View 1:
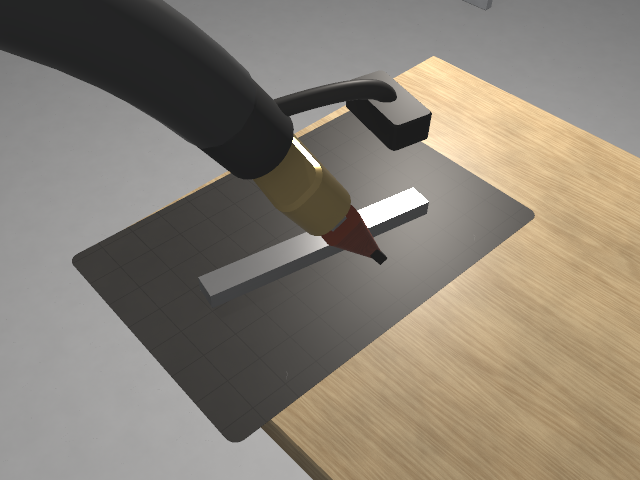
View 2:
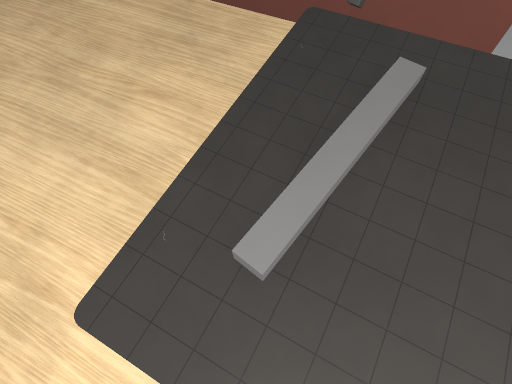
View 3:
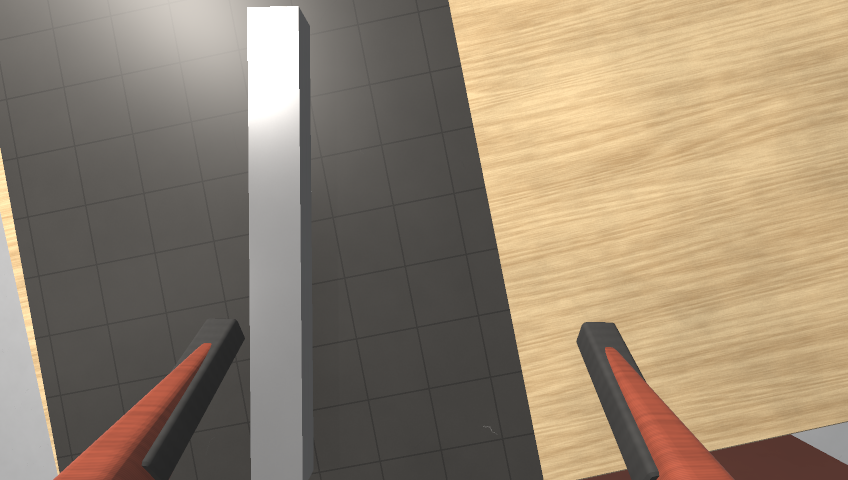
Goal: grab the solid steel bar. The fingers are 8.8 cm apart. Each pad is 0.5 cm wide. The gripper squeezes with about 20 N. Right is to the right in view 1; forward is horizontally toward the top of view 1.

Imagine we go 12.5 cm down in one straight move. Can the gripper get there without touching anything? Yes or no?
No
